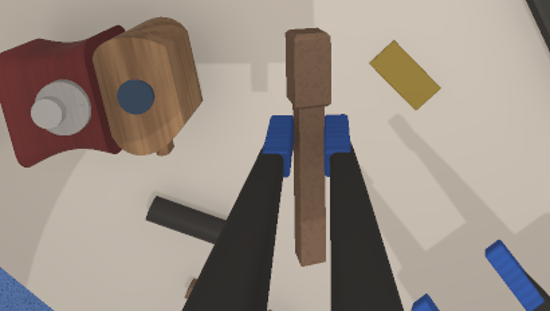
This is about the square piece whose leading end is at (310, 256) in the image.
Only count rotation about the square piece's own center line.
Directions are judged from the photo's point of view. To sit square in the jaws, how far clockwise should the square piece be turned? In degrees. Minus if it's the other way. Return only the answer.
18
